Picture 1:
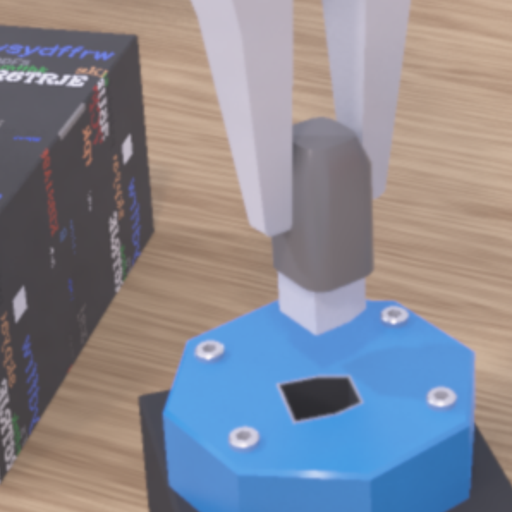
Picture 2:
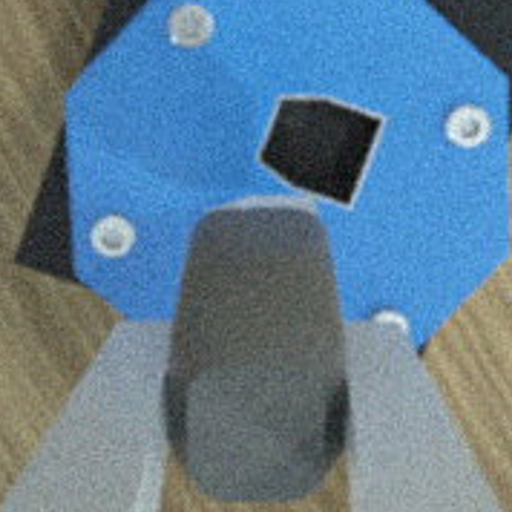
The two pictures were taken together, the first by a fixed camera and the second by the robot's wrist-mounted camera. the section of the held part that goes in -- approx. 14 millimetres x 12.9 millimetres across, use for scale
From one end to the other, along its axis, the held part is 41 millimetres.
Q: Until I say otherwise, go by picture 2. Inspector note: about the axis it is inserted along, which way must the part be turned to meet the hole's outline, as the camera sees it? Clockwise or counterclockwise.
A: clockwise

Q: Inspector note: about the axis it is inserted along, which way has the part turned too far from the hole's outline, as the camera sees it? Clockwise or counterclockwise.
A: counterclockwise

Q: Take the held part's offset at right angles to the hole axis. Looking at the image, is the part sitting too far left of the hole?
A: Yes

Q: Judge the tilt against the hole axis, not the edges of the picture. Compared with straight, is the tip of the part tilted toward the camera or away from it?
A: The tip is tilted 2° toward the camera.

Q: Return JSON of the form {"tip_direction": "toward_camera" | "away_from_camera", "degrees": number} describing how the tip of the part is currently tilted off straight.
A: {"tip_direction": "toward_camera", "degrees": 2}

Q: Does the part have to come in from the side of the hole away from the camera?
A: Yes

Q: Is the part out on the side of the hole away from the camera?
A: Yes
